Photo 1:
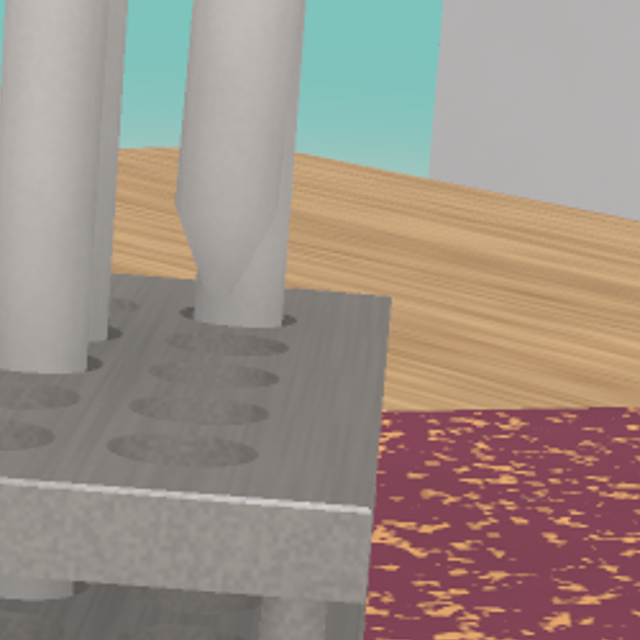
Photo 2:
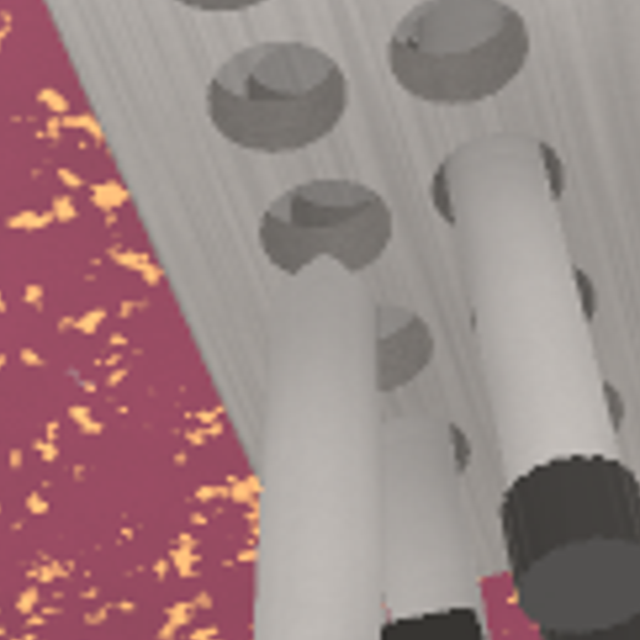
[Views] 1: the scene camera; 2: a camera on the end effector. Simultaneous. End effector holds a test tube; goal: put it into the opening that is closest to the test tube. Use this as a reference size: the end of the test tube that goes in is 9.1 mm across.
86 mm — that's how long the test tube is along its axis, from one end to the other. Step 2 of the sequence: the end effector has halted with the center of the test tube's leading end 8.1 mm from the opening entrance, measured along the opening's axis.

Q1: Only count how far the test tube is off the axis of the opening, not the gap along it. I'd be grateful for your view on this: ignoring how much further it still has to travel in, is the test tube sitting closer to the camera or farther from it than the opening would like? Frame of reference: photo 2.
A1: closer

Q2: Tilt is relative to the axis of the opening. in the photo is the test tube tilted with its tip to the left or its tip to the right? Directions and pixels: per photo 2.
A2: right

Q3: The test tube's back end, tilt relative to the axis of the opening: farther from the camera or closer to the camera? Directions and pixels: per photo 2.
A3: closer

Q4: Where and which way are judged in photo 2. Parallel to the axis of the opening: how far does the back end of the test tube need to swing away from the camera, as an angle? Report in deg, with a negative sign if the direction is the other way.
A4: 13

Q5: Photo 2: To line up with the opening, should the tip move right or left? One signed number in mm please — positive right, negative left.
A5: 0.6

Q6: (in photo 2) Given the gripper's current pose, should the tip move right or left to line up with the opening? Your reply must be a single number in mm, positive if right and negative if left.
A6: 0.6
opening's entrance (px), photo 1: (213, 374)
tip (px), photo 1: (218, 292)
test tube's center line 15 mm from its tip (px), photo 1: (233, 136)
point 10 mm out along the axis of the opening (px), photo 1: (221, 267)
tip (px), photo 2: (324, 265)
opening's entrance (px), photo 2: (326, 230)
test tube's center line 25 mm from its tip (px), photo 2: (322, 423)
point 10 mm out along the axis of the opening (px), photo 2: (336, 304)
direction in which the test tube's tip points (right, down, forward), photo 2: [-0.06, -0.58, 0.81]
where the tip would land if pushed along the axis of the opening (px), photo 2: (316, 206)
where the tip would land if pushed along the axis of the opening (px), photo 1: (211, 381)

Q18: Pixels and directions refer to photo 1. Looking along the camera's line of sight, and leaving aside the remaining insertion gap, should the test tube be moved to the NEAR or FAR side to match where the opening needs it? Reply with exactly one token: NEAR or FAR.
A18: FAR

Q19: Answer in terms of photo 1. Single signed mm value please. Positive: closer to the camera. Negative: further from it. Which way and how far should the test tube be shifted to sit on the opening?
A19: -3.1
